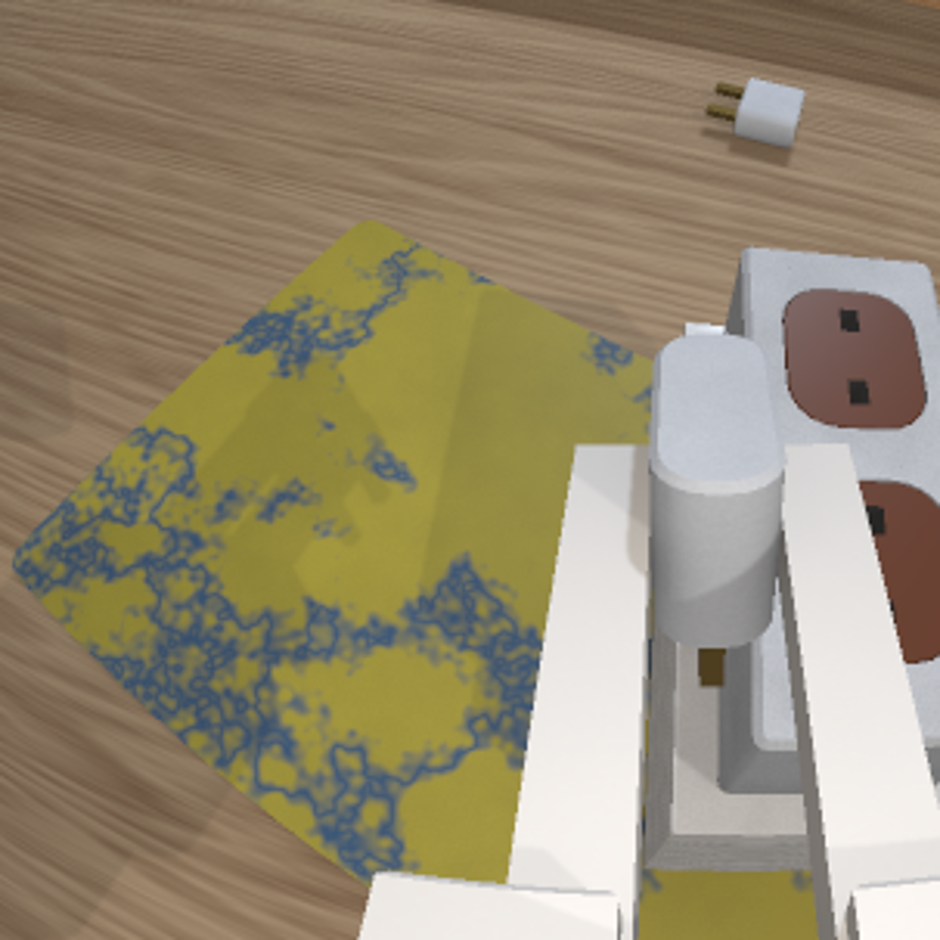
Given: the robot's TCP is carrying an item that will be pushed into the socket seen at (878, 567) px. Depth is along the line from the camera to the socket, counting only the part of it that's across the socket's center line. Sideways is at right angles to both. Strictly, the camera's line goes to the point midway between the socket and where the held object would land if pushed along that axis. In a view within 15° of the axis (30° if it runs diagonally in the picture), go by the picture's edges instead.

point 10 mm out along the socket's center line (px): (893, 545)

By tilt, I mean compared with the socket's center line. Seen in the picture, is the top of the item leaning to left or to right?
left

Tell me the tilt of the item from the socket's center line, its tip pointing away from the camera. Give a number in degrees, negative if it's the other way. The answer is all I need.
-15.9

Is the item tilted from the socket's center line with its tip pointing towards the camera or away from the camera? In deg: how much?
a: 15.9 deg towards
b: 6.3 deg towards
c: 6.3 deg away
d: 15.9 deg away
a
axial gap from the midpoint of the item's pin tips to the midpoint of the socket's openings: 12 mm
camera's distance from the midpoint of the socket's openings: 18.9 cm
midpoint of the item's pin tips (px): (709, 627)
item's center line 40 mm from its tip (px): (713, 446)
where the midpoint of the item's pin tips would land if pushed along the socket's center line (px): (700, 650)

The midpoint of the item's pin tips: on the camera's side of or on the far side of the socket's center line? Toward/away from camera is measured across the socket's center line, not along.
camera's side

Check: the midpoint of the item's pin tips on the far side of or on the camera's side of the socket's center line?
camera's side
